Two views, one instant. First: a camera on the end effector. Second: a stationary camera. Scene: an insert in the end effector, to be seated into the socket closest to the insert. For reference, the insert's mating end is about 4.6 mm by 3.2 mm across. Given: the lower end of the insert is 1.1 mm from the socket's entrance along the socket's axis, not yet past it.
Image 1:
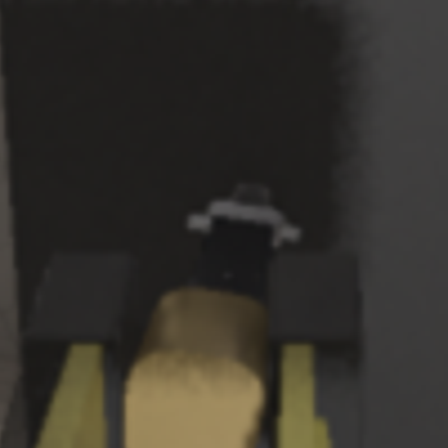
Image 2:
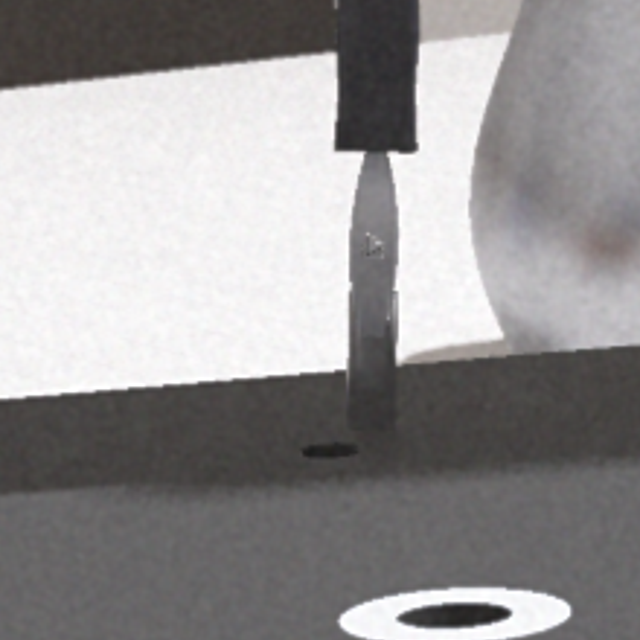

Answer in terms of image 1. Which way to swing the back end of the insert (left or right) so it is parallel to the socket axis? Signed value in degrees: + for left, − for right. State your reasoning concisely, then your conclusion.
Tip at [252, 195]
50 mm back along its center line: [211, 346]
If it were straight, that would be at [235, 388]
The difference has a component of 27.8 px left
At about 10.56 px/mm, that's 27.8 / 10.56 = 2.6 mm
Its back end leans asin(2.6 / 50) = 3° that way, so its tip points right
Final answer: -3

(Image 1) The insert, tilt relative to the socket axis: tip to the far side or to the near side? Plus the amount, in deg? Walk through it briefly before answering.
If it were straight, the insert would be seen about 22° from end-on
It's seen about 17° from end-on
Its back end leans 22 - 17 = 5° to the near side, so its tip points to the far side
Final answer: 5° to the far side

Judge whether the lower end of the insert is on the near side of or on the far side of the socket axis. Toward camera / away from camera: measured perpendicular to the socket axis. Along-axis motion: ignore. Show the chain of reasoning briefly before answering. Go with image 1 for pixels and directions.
Image 1: tip at [252, 195], socket at [258, 213]
Image 2: tip at [371, 427], socket at [330, 450]
Let g be the gap along the axis, d the offset away from image 1's camera, and s the offset to the right in image 1
s ≈ -1.0 mm
In image 1 it looks -2.1 mm out along the axis: 0.38 g + 0.93 d + 0.01 s = -2.1
In image 2 it looks 1.3 mm out along the axis: 0.98 g - 0.01 d - 0.19 s = 1.3
Solving: g = 1.1 mm, d = -2.7 mm
Final answer: near side
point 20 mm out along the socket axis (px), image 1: [253, 280]
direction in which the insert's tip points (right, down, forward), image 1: [0.05, -0.30, 0.95]
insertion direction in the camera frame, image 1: [0.00, -0.38, 0.92]
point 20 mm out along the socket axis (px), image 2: [310, 137]
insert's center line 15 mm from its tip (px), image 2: [375, 192]
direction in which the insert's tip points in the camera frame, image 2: [-0.01, 0.99, 0.12]
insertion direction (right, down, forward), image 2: [0.08, 0.98, 0.17]
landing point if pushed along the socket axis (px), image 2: [372, 444]
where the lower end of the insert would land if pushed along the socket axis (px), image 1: [252, 192]

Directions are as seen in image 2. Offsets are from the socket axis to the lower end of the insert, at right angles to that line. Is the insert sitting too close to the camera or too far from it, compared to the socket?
Too far

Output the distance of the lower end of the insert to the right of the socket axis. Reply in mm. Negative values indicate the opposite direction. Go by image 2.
2.7
